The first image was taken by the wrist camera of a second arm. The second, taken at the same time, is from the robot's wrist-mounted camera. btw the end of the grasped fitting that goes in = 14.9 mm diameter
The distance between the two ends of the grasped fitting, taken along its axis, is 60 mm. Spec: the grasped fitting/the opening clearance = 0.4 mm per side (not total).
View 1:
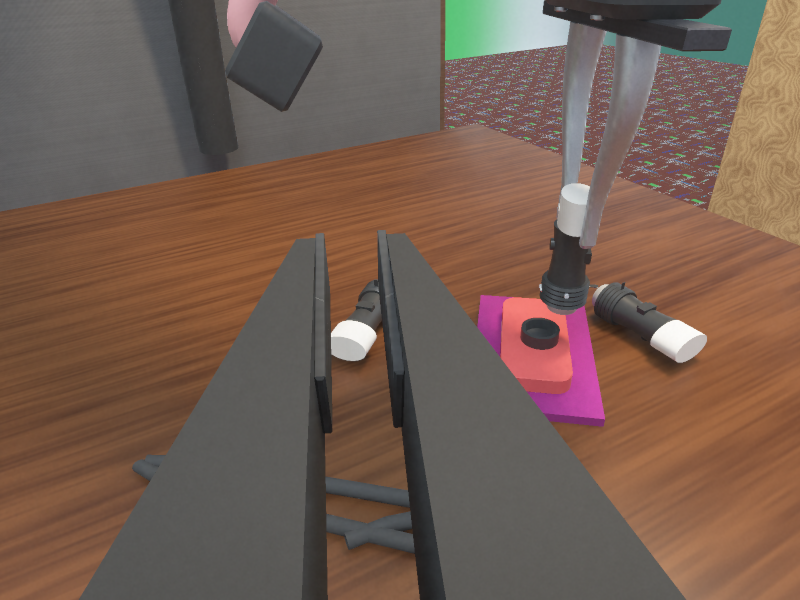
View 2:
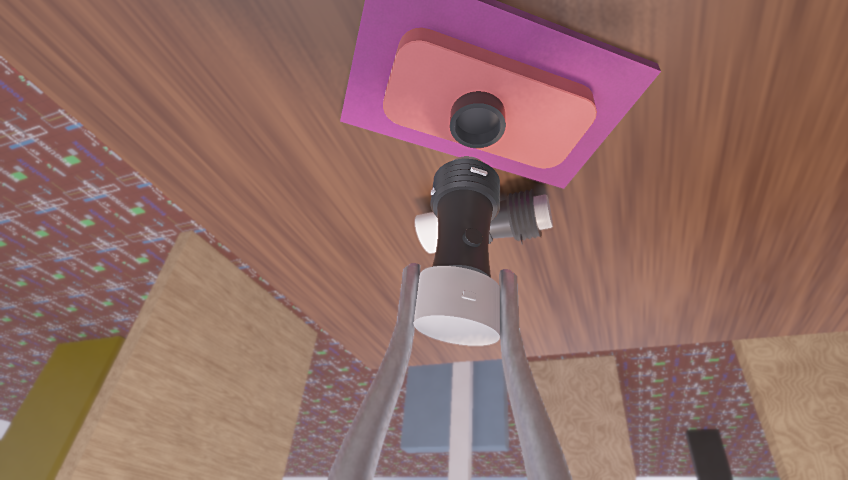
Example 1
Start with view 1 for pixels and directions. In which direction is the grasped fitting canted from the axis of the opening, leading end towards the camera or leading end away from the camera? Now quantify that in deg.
away, 1°
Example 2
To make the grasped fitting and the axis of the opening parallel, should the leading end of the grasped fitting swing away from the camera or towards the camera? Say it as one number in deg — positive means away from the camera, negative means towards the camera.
-1
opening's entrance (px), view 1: (540, 327)
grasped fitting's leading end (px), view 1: (561, 306)
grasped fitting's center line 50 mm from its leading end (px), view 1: (576, 213)
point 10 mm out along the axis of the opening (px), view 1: (542, 311)
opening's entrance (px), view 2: (477, 127)
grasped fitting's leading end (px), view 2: (467, 171)
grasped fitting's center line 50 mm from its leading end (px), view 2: (459, 299)
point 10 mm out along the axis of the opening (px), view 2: (477, 146)
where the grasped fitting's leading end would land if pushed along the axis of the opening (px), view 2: (468, 145)
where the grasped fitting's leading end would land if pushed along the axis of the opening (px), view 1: (558, 329)
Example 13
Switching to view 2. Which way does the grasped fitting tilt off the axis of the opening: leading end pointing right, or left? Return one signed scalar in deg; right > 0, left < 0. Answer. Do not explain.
1
